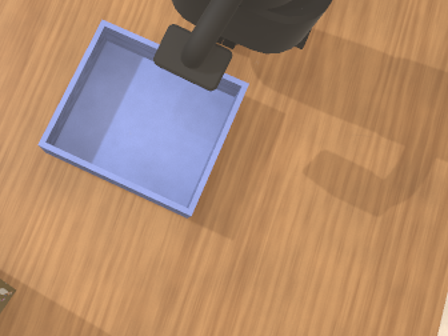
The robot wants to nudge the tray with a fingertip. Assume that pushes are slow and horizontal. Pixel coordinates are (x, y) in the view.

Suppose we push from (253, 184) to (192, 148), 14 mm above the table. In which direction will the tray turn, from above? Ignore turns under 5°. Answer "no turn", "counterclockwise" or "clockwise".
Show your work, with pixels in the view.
In the view, it goes mostly left.
The center of mass is at (144, 120).
The push's line passes through the center of mass.
Pushing left, through the center of mass, slides it with almost no turn.
Answer: no turn
